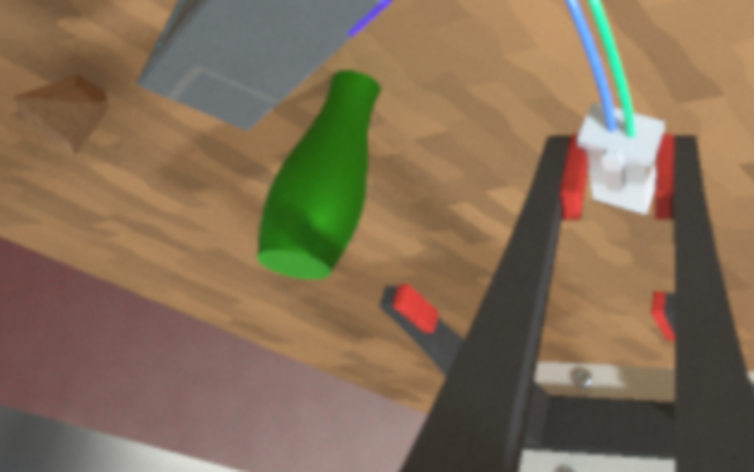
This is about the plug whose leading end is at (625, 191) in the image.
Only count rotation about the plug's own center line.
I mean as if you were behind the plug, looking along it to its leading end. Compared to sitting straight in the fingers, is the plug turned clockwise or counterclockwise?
Clockwise
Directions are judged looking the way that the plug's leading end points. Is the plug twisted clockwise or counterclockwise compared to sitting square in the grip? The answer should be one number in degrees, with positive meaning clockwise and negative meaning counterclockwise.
16.6
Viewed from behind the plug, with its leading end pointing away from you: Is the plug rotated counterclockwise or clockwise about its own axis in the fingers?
Clockwise
